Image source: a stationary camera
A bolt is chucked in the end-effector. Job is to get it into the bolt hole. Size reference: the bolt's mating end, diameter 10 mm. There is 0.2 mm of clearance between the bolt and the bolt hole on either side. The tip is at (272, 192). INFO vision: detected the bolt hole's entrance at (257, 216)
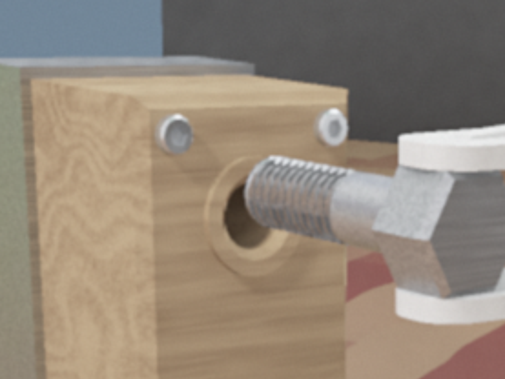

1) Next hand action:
Shift the bolt 3.9 mm down in the image and 14.1 mm away from the camera. Then slide it straight in.
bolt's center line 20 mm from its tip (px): (368, 211)
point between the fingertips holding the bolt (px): (412, 231)
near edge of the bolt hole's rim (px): (230, 211)
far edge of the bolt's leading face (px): (299, 198)
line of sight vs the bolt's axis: 38°
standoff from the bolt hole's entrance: 20.2 mm
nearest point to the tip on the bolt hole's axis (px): (344, 236)
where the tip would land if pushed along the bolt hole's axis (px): (185, 174)
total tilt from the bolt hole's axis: 0°
